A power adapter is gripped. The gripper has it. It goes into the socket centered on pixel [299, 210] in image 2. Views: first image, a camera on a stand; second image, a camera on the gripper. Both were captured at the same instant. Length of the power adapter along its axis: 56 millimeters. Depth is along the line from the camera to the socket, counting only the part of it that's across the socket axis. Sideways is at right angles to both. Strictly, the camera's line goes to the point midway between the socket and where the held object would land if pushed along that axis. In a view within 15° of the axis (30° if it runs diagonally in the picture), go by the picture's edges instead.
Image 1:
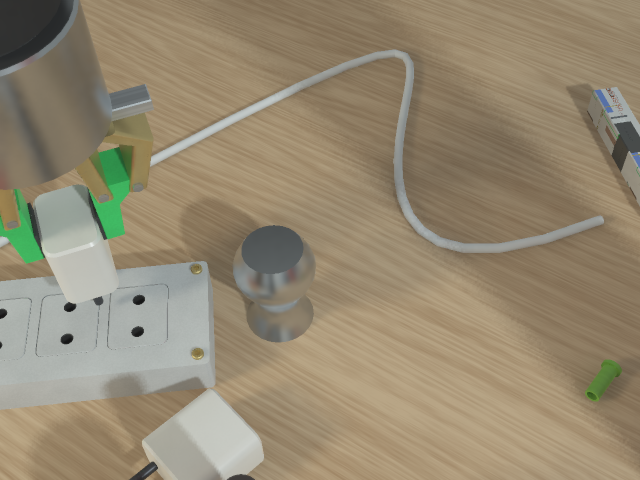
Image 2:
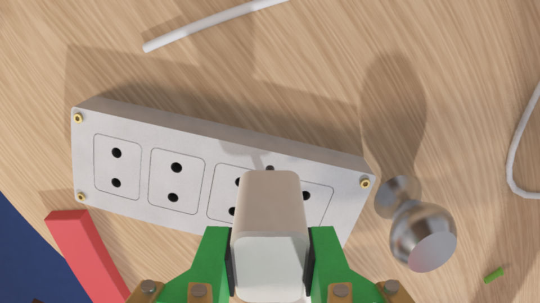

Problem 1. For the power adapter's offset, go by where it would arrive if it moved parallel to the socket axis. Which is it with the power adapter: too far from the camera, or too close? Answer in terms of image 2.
Too close to the camera, 21.4 mm.
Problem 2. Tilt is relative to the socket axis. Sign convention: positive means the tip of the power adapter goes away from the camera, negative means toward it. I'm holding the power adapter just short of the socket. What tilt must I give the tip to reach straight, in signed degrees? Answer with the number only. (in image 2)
3
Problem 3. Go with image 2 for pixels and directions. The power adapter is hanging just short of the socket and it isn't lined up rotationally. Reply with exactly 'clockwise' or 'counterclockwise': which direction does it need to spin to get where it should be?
clockwise
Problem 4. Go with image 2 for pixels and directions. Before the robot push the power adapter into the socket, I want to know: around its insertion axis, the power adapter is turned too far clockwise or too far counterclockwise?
Too far counterclockwise
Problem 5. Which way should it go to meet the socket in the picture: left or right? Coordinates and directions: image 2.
Right
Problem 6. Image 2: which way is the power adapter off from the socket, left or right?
left
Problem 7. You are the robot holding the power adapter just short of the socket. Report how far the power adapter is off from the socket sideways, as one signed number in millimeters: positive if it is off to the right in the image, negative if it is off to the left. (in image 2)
-13.8 mm
